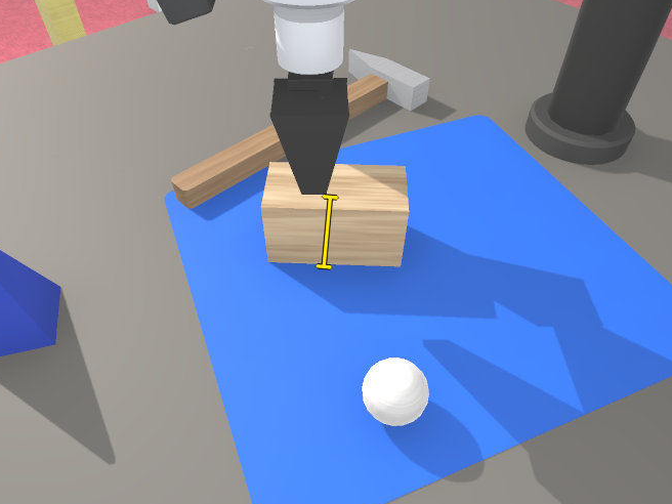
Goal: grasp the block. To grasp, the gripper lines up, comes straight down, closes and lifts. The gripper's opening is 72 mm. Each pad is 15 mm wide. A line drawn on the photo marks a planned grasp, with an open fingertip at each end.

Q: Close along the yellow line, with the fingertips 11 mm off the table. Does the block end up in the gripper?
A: Yes
